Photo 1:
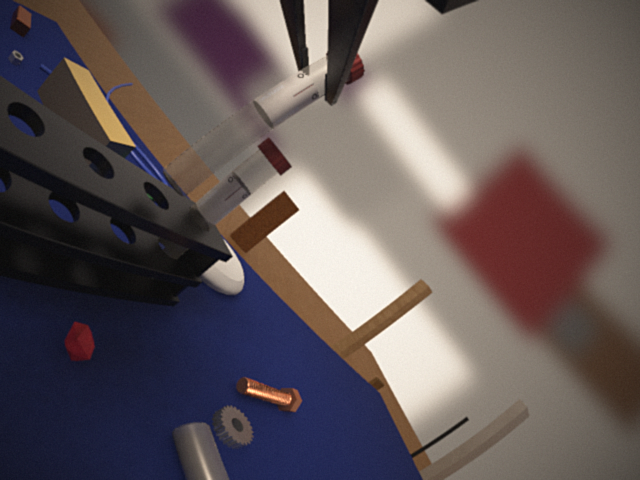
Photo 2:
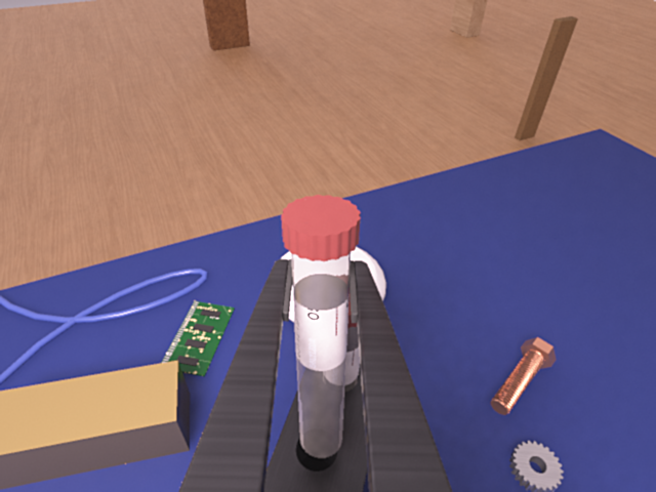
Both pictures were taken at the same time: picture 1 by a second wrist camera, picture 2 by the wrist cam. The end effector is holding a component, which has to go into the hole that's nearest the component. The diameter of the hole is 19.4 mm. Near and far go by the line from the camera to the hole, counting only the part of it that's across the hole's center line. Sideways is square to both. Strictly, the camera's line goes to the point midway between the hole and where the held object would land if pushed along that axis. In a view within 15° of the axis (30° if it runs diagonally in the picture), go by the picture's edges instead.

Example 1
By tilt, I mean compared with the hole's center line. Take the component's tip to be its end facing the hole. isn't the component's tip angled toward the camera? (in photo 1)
yes
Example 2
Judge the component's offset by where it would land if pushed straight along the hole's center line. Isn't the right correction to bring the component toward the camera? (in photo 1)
No
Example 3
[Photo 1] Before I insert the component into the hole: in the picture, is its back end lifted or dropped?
Dropped
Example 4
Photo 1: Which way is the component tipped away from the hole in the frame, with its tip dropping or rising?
rising
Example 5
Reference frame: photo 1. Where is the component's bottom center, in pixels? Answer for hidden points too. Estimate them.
(173, 183)
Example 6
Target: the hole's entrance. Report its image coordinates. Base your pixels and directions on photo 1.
(156, 195)
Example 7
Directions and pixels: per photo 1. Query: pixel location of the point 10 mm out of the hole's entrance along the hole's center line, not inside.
(169, 182)
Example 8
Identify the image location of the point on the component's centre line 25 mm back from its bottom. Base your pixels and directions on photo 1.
(211, 152)
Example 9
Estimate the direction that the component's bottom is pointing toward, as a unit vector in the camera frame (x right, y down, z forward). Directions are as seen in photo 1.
[-0.79, 0.61, -0.08]
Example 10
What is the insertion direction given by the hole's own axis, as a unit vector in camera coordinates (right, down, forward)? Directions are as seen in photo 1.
[-0.79, 0.61, 0.05]
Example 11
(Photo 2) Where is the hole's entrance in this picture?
(316, 449)
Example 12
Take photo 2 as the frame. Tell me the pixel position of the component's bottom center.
(321, 438)
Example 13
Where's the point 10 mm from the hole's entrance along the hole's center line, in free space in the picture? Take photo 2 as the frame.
(316, 439)
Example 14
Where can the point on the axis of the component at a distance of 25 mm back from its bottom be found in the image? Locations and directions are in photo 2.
(321, 404)
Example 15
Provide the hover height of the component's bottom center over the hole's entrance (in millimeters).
11.5
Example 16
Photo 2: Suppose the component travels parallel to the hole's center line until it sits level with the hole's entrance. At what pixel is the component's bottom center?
(321, 449)
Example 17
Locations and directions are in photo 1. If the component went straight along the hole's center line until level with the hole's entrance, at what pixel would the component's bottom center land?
(158, 198)
